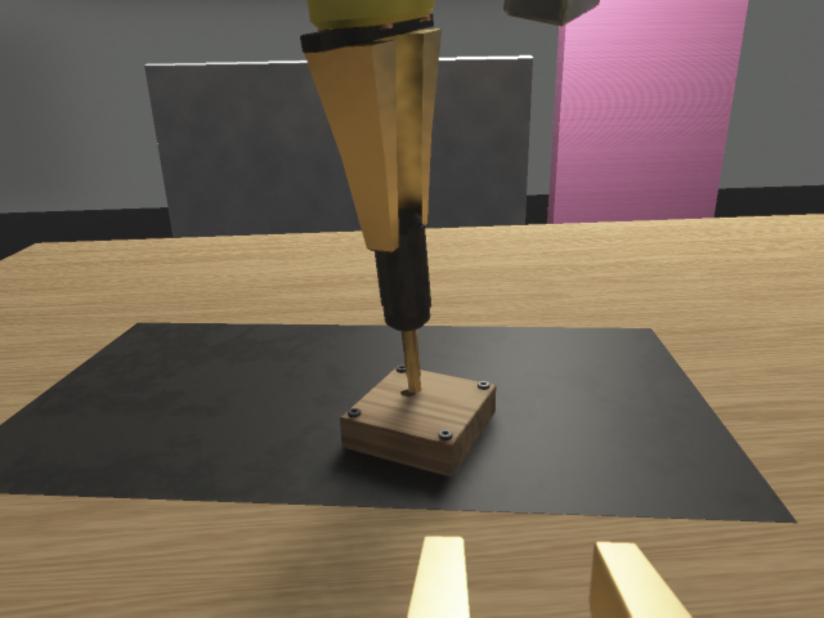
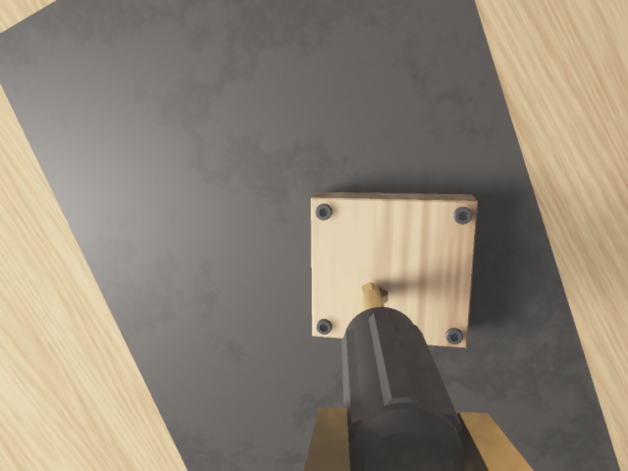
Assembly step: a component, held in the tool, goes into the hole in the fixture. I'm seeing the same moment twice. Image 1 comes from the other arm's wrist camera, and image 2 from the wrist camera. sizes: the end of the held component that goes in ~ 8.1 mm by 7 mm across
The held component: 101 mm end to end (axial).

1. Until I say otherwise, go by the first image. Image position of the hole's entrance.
x=407, y=392
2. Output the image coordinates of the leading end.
x=415, y=389
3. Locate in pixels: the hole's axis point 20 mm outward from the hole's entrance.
x=406, y=359
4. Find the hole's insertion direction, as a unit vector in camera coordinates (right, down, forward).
[0.02, 0.93, 0.36]
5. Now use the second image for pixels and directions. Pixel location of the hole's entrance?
x=378, y=296
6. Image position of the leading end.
x=369, y=290
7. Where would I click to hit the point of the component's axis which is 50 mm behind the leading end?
x=382, y=348
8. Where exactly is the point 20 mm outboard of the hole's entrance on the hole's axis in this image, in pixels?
x=375, y=315
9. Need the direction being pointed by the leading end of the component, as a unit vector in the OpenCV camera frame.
[0.04, -0.24, 0.97]
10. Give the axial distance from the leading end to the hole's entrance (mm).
0.6 mm
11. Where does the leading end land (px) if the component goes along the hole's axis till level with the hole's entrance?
x=369, y=289
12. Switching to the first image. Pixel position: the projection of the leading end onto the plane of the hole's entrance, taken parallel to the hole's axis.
x=415, y=390
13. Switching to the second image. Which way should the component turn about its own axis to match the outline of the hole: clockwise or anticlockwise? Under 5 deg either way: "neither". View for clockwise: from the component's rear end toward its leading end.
neither
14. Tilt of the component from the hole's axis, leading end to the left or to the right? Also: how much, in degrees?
Left, 8 deg
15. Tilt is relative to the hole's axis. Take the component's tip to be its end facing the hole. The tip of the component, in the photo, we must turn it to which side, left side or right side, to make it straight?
right
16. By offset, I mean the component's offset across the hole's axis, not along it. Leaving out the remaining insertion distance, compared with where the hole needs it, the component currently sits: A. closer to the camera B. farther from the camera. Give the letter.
A
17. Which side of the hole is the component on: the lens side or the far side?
the lens side
